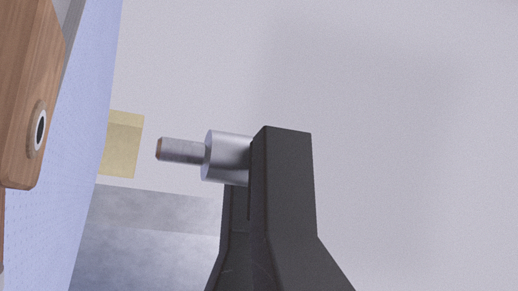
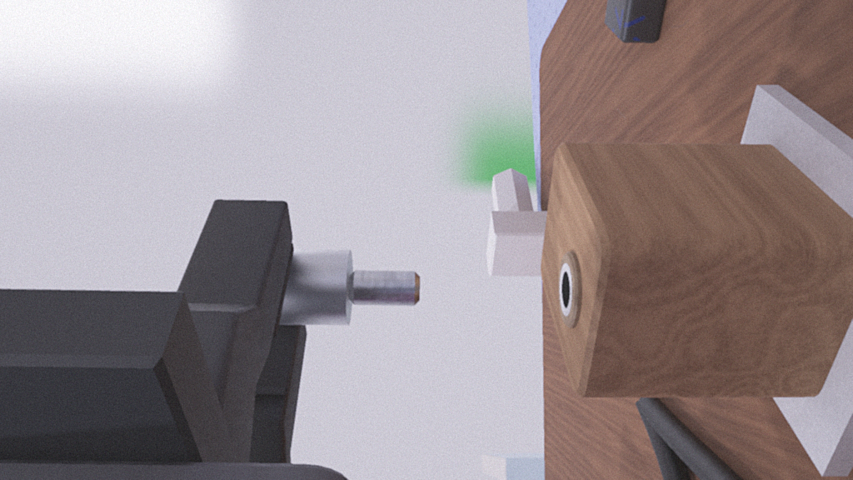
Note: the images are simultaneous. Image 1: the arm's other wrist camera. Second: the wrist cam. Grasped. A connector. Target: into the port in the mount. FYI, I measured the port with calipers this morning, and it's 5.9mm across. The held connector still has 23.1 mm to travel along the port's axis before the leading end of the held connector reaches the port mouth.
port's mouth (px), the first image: [40, 130]
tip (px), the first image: [156, 148]
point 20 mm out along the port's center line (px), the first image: [141, 146]
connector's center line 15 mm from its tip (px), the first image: [223, 157]
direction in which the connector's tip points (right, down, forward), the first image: [-0.94, -0.15, -0.29]
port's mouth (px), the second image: [566, 289]
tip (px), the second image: [419, 288]
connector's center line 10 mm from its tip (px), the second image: [356, 287]
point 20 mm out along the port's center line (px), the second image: [439, 289]
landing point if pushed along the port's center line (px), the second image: [565, 289]
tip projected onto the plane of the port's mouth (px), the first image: [40, 129]
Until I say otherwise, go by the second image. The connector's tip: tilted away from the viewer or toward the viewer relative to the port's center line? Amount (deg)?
1° toward
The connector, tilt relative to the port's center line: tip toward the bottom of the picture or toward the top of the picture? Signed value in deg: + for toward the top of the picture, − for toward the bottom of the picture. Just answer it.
-1
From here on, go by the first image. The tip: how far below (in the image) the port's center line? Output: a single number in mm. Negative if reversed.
-0.1
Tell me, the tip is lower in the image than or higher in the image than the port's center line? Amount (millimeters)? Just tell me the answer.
0.1 mm higher
